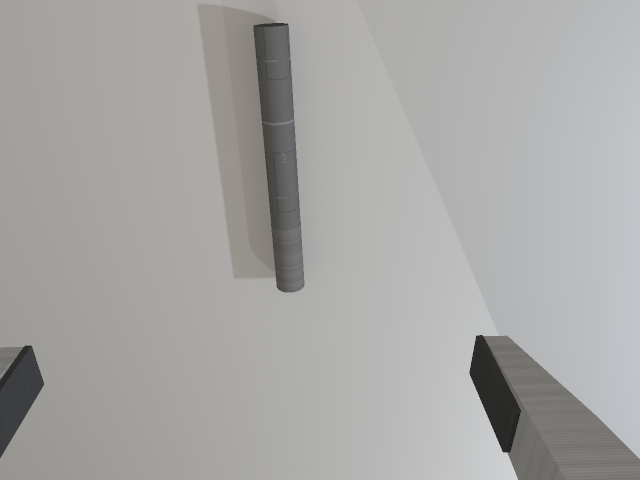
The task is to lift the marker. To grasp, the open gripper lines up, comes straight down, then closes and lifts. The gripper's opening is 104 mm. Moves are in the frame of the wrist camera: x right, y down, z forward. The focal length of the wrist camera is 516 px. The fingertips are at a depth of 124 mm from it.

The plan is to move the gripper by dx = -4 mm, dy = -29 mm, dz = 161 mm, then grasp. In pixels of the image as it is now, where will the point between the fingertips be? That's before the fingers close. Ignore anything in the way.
(285, 238)

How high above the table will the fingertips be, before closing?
8 mm

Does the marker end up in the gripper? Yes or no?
Yes

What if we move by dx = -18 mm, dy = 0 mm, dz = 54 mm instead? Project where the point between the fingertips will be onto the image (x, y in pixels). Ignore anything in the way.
(226, 322)

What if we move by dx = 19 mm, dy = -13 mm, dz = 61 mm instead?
(333, 284)
